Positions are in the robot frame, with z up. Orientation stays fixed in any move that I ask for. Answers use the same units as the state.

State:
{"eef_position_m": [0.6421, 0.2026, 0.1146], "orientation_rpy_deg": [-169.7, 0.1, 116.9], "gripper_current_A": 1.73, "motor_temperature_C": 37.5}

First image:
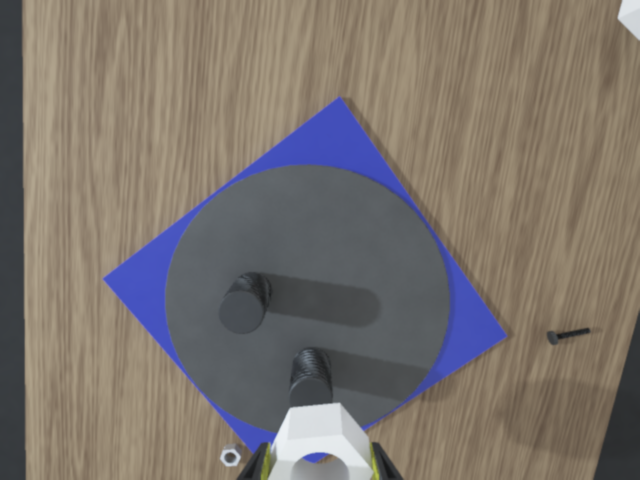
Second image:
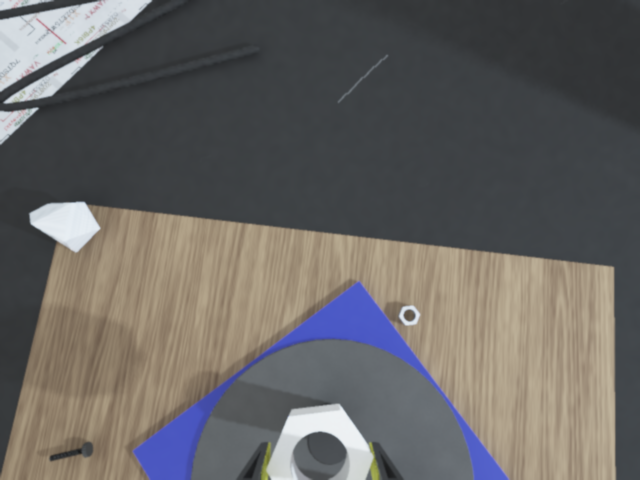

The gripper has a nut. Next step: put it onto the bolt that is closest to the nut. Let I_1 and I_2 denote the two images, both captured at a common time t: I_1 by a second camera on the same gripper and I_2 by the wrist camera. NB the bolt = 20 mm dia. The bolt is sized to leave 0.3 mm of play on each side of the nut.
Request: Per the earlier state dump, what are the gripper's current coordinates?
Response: [0.6421, 0.2026, 0.1146]

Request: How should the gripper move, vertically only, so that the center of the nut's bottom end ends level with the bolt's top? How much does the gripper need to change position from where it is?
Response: [0.0000, 0.0000, -0.0239]

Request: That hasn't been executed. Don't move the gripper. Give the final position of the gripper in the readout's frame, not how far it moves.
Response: [0.6421, 0.2026, 0.1146]
